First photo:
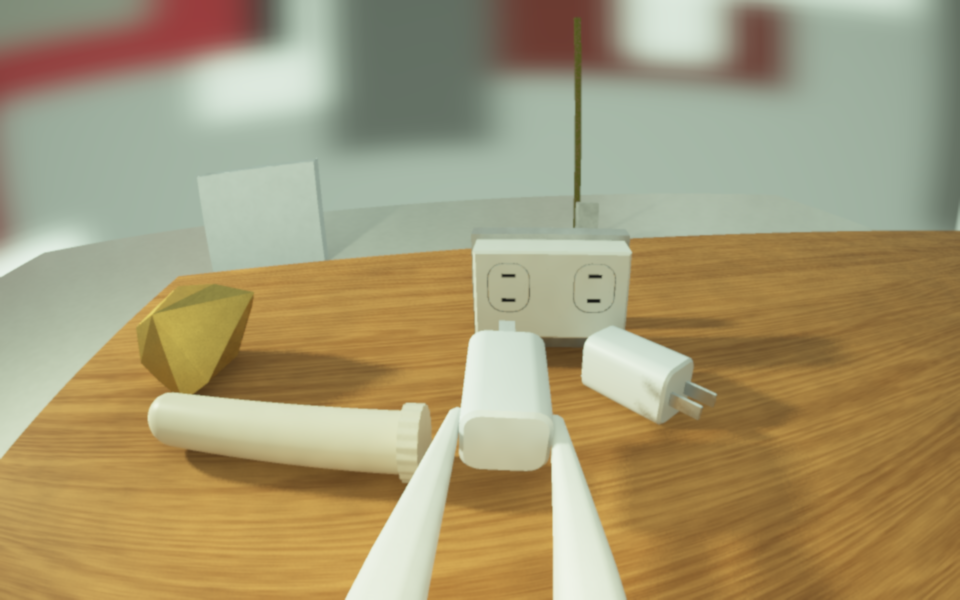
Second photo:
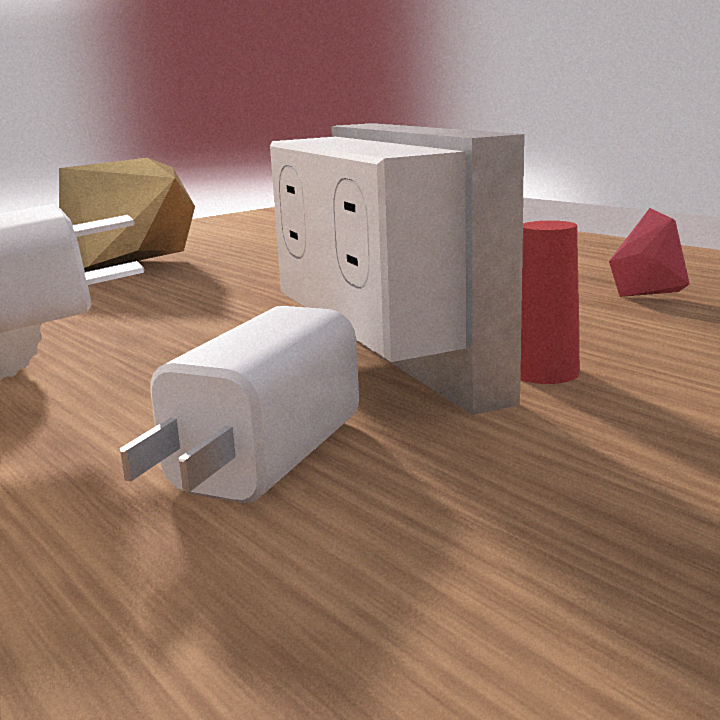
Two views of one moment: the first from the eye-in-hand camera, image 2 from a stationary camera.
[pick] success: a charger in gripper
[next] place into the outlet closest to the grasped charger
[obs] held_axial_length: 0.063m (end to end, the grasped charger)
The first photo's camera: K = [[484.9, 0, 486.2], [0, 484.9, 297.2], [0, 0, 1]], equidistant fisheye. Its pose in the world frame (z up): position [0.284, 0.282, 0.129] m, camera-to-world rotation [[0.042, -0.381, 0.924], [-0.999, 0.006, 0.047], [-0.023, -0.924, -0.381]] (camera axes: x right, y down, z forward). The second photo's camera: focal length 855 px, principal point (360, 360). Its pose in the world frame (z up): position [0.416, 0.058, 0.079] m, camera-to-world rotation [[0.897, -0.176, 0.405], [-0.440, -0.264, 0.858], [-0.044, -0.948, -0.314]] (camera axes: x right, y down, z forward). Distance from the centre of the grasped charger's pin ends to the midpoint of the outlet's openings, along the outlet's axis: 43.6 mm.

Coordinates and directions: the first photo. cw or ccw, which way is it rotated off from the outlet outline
cw
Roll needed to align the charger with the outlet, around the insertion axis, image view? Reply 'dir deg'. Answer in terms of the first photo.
ccw 4
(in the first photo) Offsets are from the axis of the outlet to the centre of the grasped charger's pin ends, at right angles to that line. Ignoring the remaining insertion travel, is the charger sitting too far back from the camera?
Yes.
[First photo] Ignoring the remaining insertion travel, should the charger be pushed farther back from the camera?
No.
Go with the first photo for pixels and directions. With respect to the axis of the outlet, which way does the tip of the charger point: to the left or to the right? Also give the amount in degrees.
left, 3 deg
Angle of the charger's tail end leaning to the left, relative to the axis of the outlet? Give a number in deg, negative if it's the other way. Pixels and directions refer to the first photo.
-3
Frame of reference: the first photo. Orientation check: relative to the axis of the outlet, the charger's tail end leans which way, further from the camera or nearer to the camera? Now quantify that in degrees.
further, 5 deg
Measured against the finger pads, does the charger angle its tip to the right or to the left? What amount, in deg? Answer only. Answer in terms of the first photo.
left, 3 deg
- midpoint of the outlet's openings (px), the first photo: (508, 288)
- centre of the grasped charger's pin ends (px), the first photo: (506, 335)
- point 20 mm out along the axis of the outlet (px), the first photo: (506, 304)
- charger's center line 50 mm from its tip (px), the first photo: (505, 417)
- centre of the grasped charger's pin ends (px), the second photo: (136, 243)
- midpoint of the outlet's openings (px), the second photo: (292, 212)
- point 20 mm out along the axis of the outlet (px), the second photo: (222, 219)
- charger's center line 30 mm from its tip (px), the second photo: (17, 268)
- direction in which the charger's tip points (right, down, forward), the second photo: [0.89, -0.26, 0.38]
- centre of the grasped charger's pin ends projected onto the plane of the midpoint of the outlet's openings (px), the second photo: (294, 225)
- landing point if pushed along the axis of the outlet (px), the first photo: (510, 295)
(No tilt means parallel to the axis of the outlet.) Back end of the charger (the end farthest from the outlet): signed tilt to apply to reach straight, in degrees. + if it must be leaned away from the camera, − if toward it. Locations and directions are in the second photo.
2°
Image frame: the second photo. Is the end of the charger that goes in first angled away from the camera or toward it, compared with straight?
away
